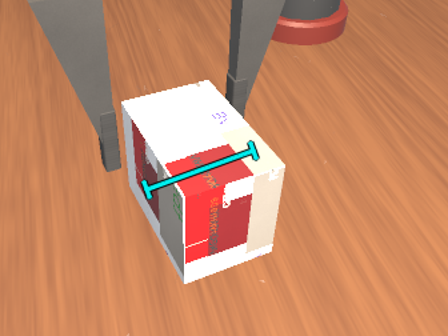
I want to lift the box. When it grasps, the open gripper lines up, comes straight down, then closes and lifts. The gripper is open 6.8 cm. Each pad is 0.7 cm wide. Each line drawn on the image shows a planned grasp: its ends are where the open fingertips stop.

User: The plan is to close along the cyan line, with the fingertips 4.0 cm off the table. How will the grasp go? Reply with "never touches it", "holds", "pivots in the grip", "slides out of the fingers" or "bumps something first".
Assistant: holds
